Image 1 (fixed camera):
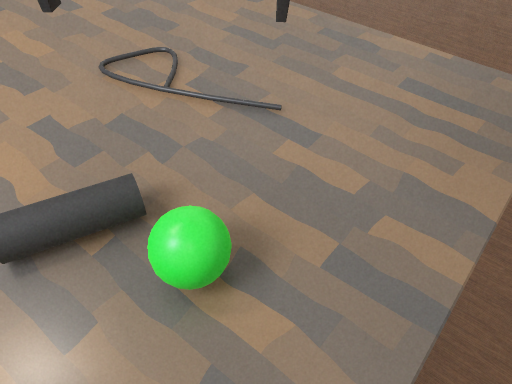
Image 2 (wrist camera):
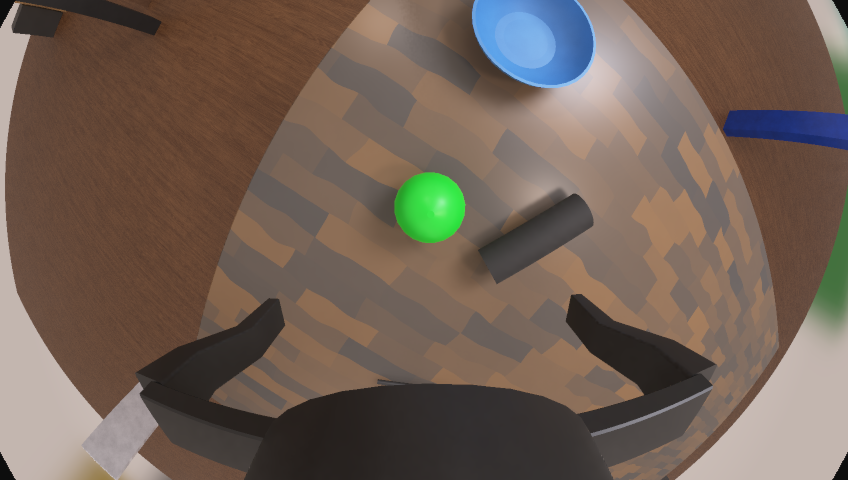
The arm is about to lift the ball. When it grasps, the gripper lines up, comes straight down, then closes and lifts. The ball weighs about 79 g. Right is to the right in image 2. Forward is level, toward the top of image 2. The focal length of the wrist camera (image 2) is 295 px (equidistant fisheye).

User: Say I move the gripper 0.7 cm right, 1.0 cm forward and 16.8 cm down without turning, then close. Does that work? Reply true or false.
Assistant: true
